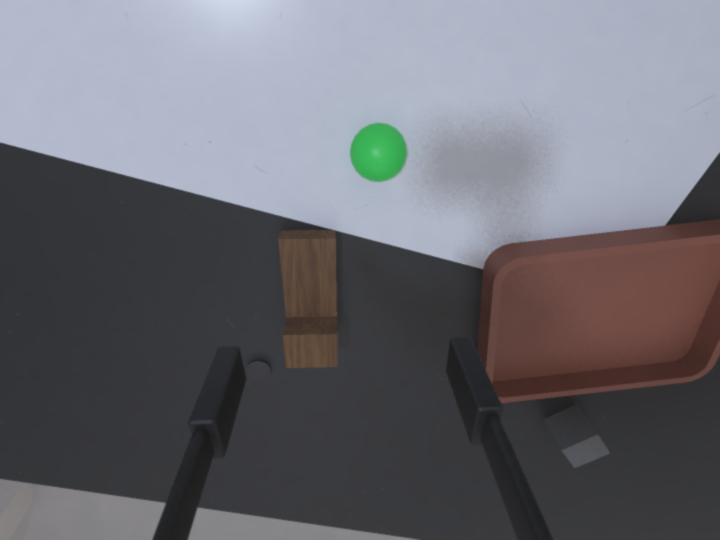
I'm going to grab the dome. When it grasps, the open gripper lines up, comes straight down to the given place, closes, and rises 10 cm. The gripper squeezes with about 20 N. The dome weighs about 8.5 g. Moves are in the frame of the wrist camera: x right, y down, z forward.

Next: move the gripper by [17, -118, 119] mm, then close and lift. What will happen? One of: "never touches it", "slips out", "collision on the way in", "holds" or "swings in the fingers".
slips out
